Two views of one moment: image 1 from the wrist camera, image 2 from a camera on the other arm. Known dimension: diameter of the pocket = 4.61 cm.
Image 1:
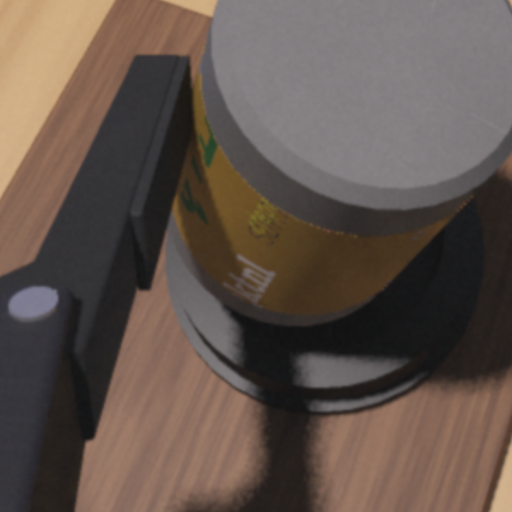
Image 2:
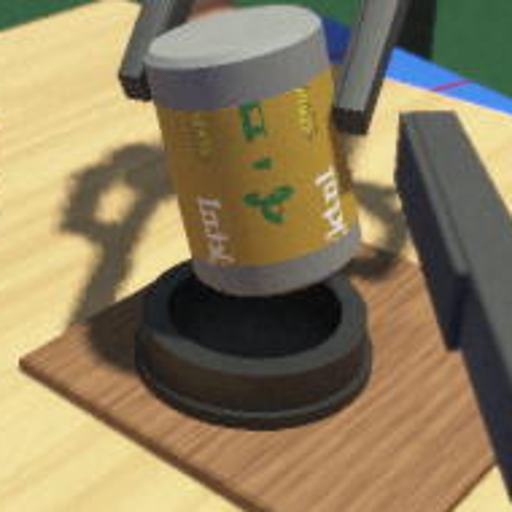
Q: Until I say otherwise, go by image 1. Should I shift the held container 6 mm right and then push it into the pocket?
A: Not yet. Swing the held container's top 14.2° left and 2.6° farther from the camera, pivoting on its leading end. Then make that move, and push it straight in.
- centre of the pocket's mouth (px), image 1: (323, 228)
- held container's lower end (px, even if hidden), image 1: (289, 205)
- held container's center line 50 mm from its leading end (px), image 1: (360, 81)
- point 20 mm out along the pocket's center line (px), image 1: (320, 188)
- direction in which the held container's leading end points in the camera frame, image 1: [-0.25, 0.46, 0.85]
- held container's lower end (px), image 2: (279, 256)
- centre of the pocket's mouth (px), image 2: (254, 306)
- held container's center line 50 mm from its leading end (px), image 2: (239, 74)
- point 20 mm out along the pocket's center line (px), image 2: (257, 240)
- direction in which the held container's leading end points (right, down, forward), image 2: [0.21, 0.93, 0.30]
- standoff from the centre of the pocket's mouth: 16 mm
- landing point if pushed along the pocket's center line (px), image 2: (276, 308)
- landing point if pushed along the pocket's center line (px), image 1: (293, 235)
